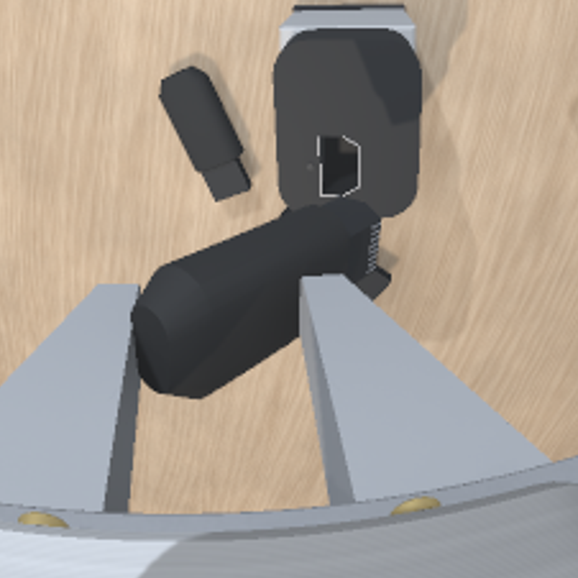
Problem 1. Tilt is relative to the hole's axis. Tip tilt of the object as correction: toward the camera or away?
As correction, the tip should be tilted 7° toward the camera.
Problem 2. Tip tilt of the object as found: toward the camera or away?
As found, the tip is tilted 7° away from the camera.
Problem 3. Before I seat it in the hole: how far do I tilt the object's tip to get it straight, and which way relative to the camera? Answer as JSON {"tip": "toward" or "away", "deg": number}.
{"tip": "toward", "deg": 7}
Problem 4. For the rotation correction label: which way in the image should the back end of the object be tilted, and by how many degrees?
Right, 31°
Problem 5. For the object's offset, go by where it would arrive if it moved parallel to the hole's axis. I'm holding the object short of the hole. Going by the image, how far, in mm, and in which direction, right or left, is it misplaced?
5.8 mm, right
